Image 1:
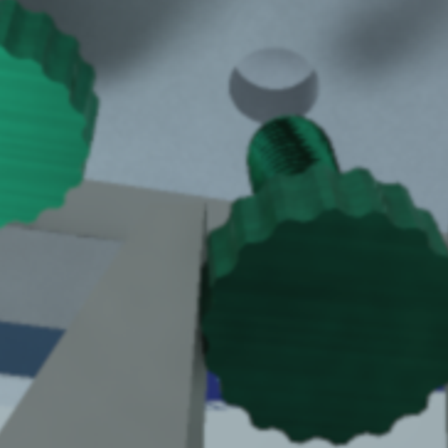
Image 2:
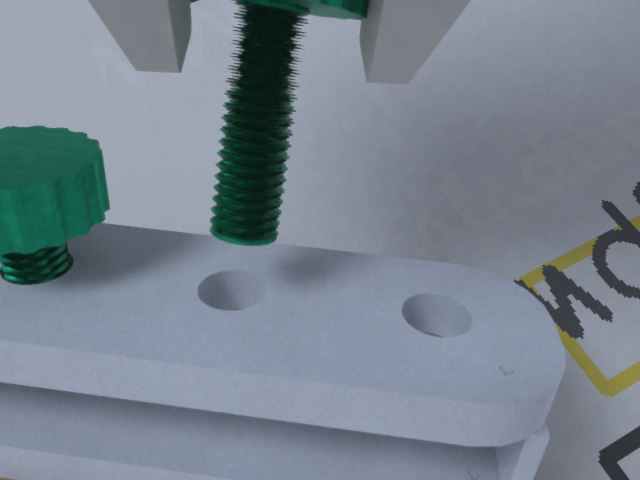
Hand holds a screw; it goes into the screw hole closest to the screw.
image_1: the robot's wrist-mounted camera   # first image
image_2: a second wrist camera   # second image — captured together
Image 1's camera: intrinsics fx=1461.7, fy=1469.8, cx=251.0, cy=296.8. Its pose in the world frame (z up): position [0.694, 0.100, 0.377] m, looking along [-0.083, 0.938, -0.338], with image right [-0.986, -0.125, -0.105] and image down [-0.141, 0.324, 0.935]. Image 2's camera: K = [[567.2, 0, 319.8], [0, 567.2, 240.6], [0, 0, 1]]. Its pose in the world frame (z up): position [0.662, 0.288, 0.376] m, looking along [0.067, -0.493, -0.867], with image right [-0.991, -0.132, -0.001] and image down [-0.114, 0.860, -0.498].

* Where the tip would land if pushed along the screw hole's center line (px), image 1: (289, 100)
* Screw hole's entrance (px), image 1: (274, 87)
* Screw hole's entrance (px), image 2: (232, 289)
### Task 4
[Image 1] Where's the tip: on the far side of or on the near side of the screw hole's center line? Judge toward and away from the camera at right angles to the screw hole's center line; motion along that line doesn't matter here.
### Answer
Far side
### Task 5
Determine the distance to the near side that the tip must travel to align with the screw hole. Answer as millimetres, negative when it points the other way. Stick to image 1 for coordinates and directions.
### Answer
+1.7
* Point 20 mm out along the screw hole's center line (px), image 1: (270, 189)
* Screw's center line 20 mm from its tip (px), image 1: (309, 230)
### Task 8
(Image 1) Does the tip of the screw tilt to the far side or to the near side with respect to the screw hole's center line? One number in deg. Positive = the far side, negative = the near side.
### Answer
+13
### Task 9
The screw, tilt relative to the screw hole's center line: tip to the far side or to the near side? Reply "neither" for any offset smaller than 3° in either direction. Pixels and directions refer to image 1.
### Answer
Far side
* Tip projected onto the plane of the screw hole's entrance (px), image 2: (243, 296)
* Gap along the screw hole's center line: 10.9 mm
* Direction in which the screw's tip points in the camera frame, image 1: [-0.08, -0.47, 0.88]
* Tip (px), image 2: (243, 235)
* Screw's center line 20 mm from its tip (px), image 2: (261, 92)
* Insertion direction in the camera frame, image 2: [-0.06, 0.86, 0.51]
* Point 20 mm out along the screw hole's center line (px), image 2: (230, 170)
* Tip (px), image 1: (288, 154)
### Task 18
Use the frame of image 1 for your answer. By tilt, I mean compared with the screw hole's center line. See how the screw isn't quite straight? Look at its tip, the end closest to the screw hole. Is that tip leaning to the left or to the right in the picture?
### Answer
Left
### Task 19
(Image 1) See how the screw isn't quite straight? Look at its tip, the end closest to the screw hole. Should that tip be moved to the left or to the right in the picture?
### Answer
Right
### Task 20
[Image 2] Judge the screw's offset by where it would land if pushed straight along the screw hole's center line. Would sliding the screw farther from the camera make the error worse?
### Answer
No
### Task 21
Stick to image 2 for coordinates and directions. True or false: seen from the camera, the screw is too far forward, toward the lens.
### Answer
True
